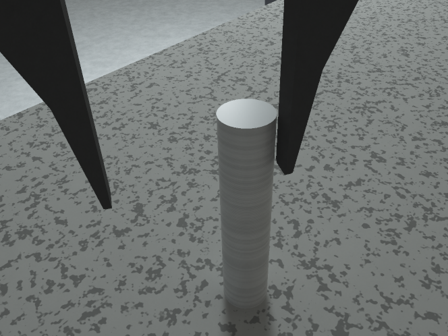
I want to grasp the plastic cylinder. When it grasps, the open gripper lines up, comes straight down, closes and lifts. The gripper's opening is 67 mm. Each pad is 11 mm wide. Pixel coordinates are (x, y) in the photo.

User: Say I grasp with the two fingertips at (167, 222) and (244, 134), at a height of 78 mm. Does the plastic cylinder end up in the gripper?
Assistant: No
